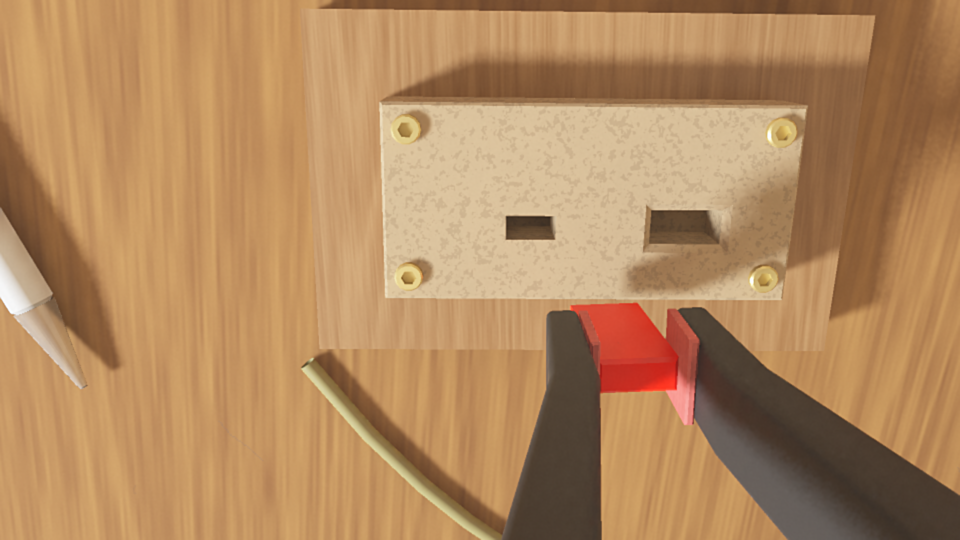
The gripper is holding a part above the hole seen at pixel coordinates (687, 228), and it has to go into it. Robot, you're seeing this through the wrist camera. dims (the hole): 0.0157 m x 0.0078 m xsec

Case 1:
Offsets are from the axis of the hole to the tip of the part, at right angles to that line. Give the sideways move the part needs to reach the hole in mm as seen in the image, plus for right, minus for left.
+19.1 mm
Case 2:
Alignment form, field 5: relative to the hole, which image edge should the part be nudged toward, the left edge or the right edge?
Right edge
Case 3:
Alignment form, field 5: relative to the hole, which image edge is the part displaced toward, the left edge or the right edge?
Left edge
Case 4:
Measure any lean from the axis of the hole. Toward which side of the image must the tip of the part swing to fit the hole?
Right
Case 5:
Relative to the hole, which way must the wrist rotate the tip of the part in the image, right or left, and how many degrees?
Right, 2 degrees
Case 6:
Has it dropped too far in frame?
Yes
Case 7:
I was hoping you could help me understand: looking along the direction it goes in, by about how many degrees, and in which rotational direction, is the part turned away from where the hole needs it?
2° counterclockwise
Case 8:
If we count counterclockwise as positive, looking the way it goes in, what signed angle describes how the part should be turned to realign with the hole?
-2°
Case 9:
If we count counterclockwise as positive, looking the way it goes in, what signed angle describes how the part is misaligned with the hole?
2°
